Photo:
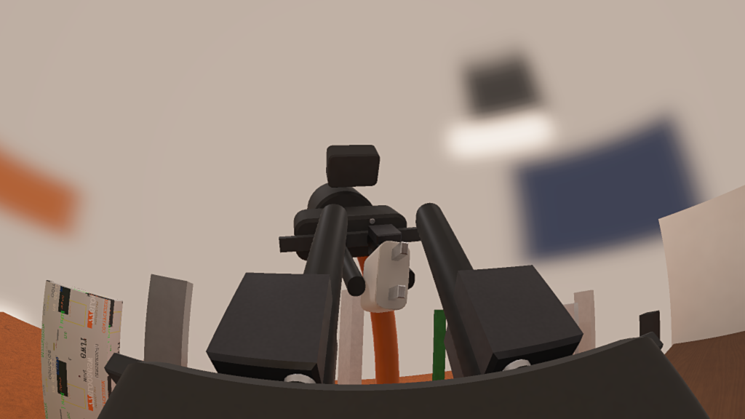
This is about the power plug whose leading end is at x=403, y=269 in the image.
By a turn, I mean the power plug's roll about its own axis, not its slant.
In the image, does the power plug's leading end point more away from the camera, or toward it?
Toward

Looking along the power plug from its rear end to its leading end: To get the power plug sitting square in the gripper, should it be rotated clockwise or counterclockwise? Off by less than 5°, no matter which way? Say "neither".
Clockwise
